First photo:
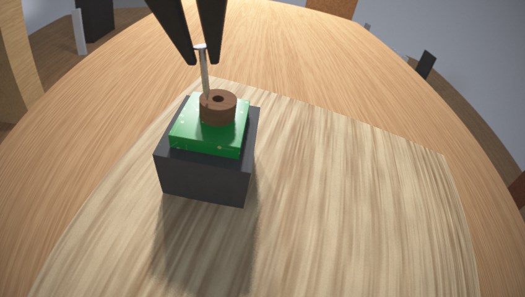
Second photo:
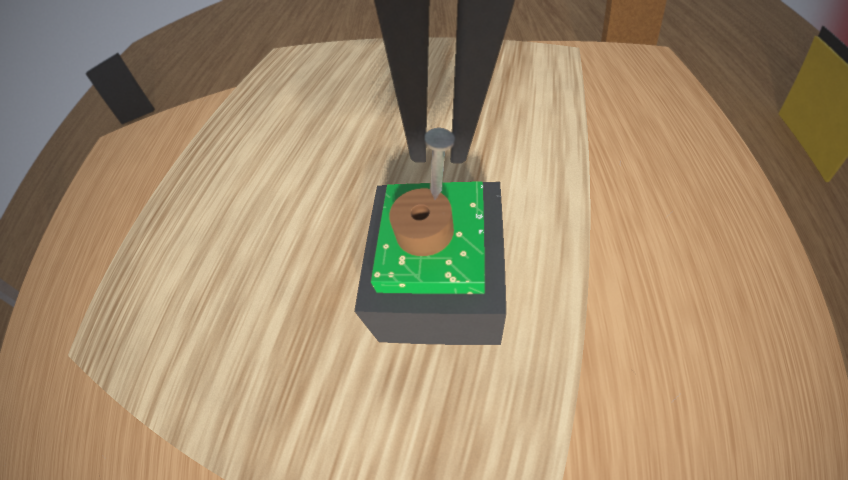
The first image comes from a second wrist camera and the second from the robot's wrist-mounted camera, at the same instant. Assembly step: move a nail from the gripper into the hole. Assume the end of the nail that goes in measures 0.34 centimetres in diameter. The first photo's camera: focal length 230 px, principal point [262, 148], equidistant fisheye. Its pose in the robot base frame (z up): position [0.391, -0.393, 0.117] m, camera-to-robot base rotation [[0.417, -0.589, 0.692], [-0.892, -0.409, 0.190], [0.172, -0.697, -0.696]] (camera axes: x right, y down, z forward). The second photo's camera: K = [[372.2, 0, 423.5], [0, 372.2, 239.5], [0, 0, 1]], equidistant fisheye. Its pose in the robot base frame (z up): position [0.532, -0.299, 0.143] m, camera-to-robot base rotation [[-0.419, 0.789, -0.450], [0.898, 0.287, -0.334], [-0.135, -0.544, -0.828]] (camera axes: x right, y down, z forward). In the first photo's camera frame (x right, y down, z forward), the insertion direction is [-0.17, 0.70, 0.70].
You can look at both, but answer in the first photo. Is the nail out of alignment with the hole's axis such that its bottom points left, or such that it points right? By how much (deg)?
Right, 8°
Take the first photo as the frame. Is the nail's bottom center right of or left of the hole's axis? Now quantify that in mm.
Left, 5 mm
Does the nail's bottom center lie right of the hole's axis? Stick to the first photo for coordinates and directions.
No
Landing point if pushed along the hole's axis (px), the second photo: [435, 201]
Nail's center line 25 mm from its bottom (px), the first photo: [202, 50]
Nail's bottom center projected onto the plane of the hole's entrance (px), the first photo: [207, 101]
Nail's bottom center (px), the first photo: [207, 99]
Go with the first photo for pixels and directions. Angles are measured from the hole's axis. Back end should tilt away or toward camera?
toward
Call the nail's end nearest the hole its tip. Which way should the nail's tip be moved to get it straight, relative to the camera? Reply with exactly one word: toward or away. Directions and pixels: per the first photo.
away
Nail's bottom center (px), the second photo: [435, 199]
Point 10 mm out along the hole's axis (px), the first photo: [219, 81]
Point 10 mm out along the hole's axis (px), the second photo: [415, 191]
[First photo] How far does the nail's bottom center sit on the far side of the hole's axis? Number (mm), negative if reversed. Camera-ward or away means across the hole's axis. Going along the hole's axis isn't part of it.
-3
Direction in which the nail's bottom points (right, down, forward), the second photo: [-0.02, 0.48, 0.88]
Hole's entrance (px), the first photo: [218, 98]
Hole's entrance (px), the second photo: [420, 212]
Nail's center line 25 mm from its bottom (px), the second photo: [439, 144]
